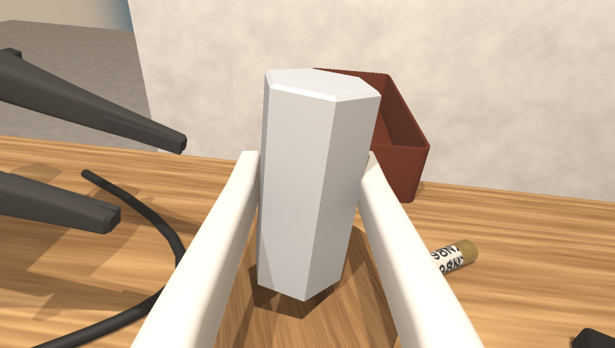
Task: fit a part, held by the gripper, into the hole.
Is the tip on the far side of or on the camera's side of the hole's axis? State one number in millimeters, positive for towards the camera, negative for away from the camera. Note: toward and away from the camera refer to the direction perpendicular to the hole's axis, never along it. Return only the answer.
-1

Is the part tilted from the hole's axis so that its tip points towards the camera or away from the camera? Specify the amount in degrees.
4.7 deg towards

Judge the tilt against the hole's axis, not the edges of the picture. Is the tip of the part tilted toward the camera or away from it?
toward

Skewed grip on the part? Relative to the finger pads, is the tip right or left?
Left

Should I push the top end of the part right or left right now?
Left

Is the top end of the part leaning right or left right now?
Right

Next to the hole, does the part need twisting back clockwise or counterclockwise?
counterclockwise

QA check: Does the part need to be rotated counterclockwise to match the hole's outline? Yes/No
Yes

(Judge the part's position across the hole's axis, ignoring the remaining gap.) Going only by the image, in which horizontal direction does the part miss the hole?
Rightward
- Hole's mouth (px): (290, 279)
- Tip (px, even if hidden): (296, 266)
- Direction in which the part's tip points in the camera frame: [-0.12, 0.87, 0.47]
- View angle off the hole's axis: 39.2 deg
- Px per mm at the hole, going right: 2.3
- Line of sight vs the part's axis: 46.0 deg

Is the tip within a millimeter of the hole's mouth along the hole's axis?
No
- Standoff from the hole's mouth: 7 mm
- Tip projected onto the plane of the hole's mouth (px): (295, 277)
